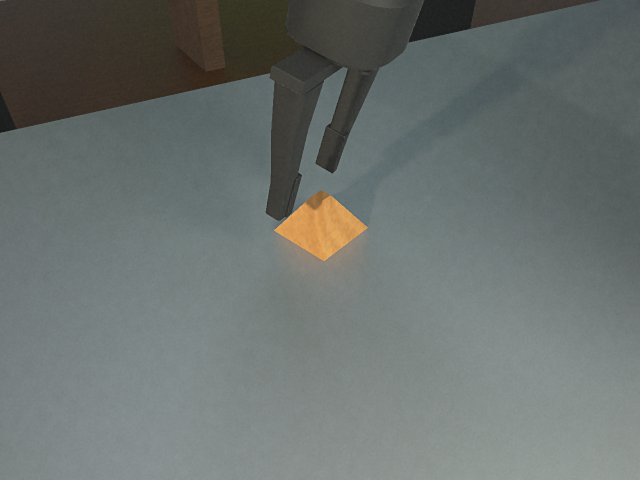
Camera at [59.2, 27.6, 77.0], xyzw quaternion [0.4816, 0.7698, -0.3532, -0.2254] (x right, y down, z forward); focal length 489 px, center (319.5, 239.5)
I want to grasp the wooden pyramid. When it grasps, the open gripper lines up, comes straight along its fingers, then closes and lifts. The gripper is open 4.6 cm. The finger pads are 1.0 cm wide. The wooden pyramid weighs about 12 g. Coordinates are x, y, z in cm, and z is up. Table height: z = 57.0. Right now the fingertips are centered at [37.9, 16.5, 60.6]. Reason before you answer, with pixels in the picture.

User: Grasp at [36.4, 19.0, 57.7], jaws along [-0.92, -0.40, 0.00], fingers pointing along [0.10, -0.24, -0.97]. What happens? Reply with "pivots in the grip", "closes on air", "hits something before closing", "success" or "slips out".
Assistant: Open fingertips: [351, 247] and [350, 202]
Their height above the table: 0.7 cm
Way in: clear.
The fingers overlap it by 0.8 cm from their tips.
They meet a corner or a slope.
That's too steep for friction to hold.
Answer: slips out
